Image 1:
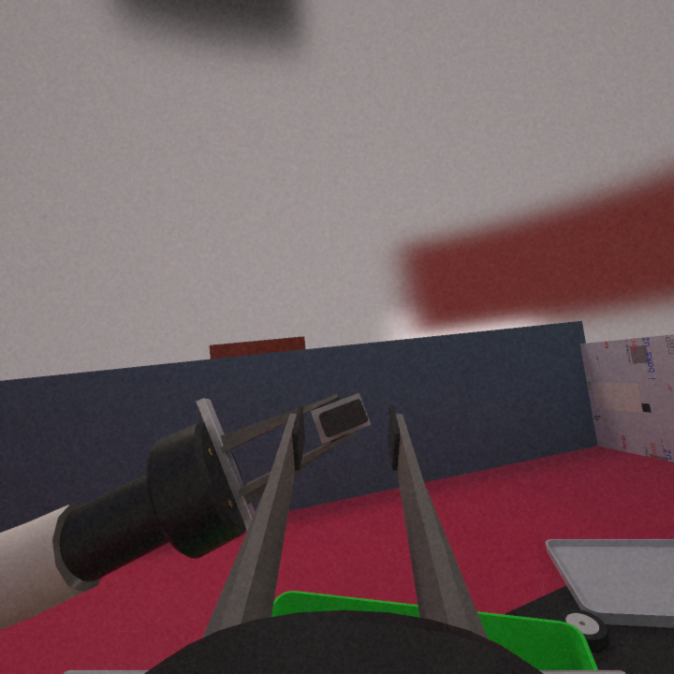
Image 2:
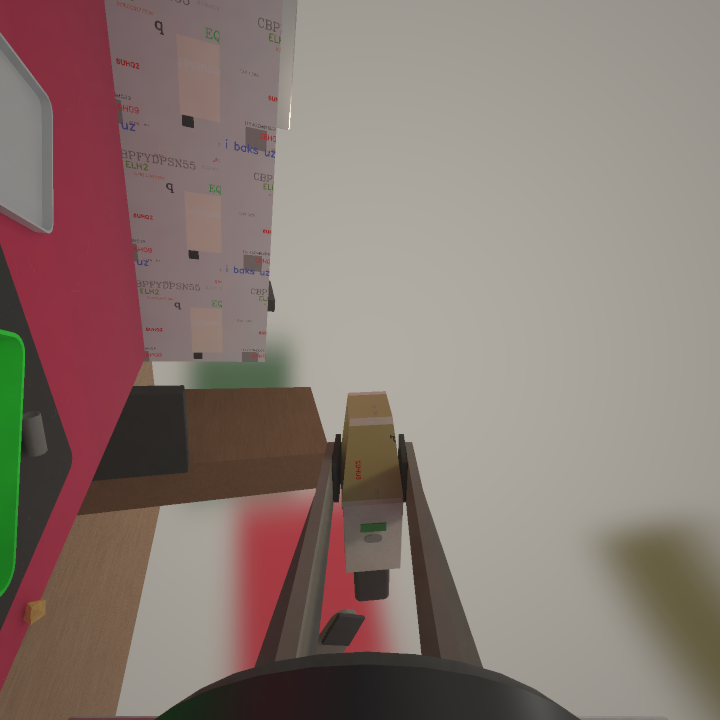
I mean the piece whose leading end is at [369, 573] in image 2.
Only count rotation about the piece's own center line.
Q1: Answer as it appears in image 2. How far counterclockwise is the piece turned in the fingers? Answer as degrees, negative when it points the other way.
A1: 5
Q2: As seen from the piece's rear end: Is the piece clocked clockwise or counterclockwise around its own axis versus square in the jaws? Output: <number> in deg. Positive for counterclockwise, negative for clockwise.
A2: 5
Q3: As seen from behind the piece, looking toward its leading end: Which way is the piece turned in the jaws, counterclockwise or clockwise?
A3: counterclockwise
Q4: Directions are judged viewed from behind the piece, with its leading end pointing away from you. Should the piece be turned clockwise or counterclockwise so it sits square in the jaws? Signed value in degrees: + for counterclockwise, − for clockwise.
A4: -5
